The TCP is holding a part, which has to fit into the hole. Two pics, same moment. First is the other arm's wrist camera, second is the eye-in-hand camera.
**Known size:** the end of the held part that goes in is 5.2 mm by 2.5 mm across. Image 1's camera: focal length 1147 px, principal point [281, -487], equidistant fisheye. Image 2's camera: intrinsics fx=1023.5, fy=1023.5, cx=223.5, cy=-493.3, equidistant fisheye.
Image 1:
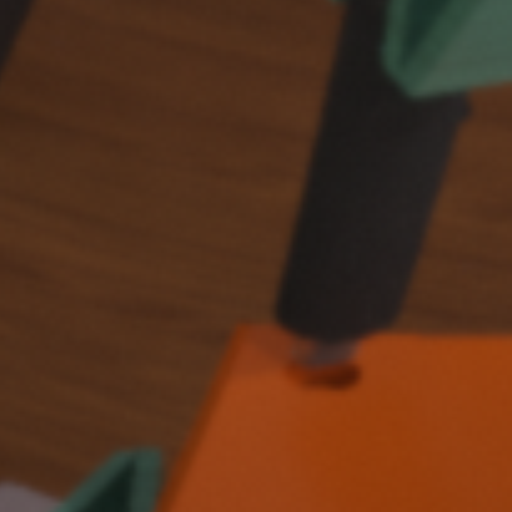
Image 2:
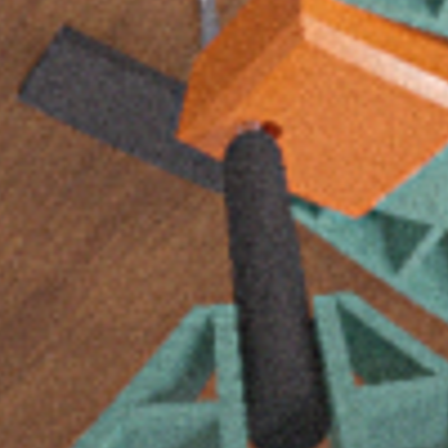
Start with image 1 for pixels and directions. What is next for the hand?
Tilt the part's back end 13 degrees left and 7 degrees away from the camera, pivoting on its leading end. Twist it 35 degrees clockwise, as seen from its back end. Shift the part 1.6 mm toward the camera. Then push it straight in.
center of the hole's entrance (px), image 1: [322, 374]
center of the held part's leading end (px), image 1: [324, 353]
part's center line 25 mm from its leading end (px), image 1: [394, 105]
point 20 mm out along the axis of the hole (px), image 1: [304, 165]
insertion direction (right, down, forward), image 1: [0.07, 1.00, 0.02]
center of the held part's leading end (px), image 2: [249, 135]
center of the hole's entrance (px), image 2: [262, 136]
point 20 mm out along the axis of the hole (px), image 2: [242, 273]
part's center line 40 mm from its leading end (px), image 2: [284, 400]
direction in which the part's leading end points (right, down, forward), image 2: [-0.05, -0.04, 1.00]
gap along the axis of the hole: 0.7 mm
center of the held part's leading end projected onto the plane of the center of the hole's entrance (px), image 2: [250, 131]
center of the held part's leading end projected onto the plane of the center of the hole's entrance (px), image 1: [325, 360]
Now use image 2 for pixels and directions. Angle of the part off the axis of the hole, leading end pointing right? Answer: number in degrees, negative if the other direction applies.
-9
